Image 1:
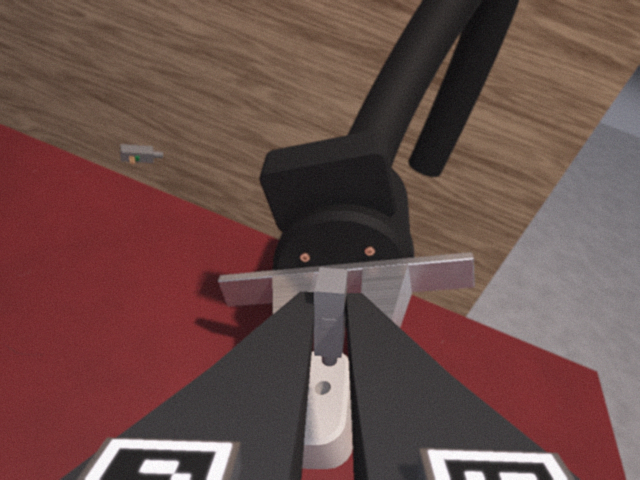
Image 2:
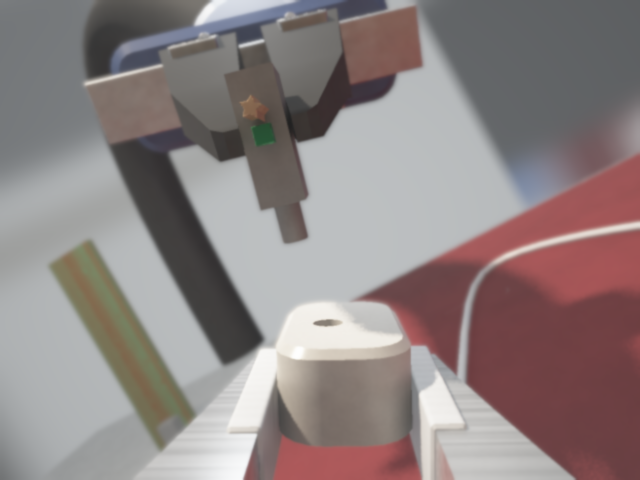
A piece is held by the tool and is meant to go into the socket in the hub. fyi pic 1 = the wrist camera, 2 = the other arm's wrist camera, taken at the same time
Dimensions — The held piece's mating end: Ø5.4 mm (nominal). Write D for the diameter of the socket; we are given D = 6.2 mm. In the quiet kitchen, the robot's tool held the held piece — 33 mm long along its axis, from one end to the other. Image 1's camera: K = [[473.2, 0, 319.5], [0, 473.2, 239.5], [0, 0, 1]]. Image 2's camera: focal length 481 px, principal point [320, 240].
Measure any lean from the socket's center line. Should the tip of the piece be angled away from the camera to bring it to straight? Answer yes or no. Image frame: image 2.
no
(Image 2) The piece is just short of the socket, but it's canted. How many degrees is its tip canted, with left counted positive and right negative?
-12°
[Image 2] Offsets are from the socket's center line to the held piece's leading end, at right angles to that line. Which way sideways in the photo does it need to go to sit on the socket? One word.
right
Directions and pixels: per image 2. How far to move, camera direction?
2.4 mm toward the camera.
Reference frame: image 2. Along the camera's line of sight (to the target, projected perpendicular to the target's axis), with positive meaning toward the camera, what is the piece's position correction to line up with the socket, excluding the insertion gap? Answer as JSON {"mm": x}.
{"mm": 2.4}
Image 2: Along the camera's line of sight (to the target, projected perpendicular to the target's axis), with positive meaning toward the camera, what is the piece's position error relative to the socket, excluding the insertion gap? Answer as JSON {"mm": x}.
{"mm": -2.4}
